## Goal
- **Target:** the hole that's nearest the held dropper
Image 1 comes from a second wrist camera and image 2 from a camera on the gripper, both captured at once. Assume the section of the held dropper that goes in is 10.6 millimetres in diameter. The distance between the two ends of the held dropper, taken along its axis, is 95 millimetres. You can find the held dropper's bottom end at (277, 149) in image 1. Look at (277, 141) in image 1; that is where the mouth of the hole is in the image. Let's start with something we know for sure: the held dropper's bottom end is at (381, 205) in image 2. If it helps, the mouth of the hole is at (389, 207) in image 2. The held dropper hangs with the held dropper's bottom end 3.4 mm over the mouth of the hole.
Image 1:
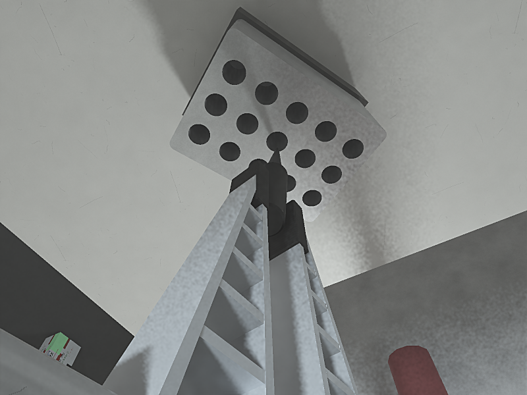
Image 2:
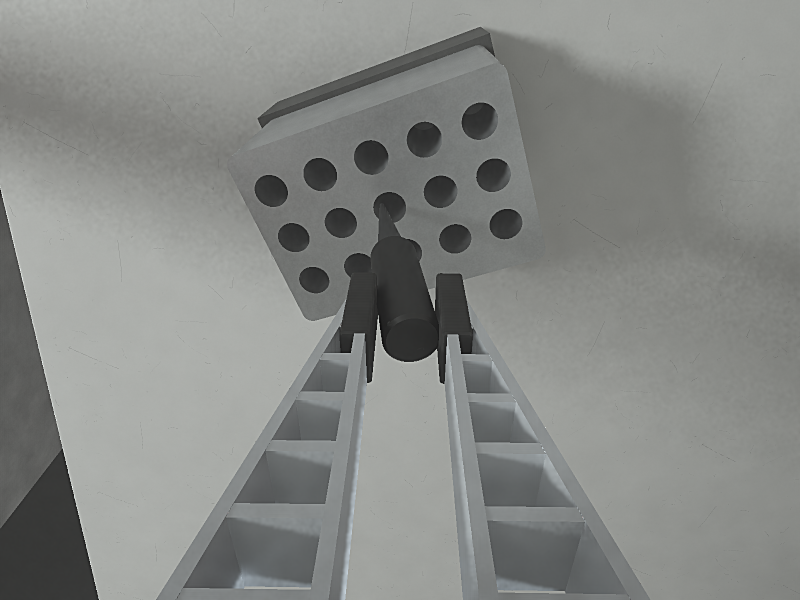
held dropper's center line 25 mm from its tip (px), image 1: (275, 162)
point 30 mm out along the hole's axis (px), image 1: (279, 162)
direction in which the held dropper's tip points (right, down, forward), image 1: [0.09, -0.42, 0.90]
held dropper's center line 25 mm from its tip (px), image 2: (387, 230)
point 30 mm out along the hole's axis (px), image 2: (385, 237)
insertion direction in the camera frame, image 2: [0.03, -0.52, 0.85]
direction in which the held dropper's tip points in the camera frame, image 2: [-0.11, -0.52, 0.85]
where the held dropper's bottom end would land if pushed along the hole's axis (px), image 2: (382, 202)
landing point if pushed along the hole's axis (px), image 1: (277, 147)
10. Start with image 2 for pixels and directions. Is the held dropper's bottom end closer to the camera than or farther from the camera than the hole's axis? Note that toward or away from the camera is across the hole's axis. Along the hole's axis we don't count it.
closer
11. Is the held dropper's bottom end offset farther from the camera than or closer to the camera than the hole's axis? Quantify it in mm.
1.8 mm closer
